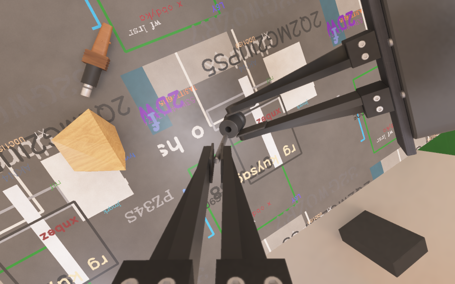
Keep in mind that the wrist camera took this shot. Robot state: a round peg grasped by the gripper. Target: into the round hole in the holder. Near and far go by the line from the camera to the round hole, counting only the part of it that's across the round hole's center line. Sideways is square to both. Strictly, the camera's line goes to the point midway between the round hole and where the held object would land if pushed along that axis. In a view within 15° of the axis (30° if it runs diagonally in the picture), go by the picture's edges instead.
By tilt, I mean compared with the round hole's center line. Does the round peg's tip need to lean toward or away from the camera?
It needs to lean toward the camera.
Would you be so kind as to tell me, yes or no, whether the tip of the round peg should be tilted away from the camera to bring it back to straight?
No
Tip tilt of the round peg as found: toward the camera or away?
As found, the tip is tilted 14° away from the camera.
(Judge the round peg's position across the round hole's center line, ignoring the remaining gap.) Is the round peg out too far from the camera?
Yes
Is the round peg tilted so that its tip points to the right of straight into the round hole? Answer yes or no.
no
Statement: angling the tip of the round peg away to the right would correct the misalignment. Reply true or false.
true
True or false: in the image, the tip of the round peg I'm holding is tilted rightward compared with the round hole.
False
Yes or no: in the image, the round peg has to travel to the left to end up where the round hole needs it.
Yes
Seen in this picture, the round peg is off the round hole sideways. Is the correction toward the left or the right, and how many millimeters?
Toward the left, 2.0 mm
